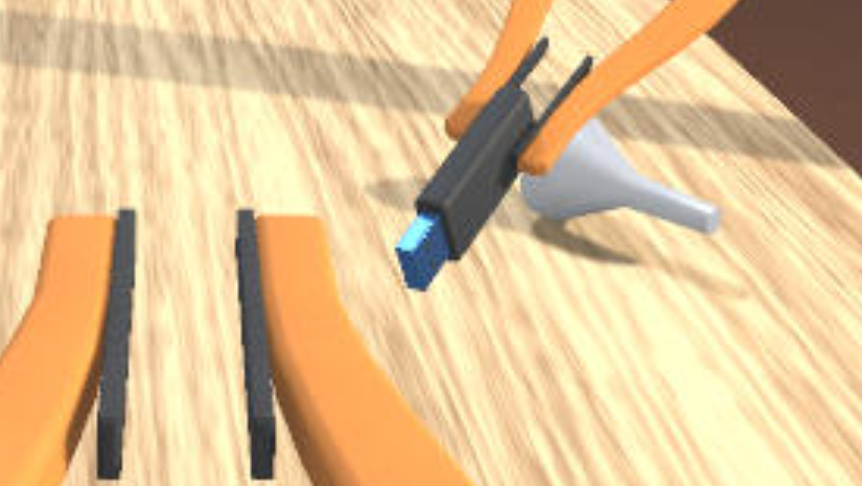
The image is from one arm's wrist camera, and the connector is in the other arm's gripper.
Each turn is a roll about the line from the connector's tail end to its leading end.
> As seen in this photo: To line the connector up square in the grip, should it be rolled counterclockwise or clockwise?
Clockwise
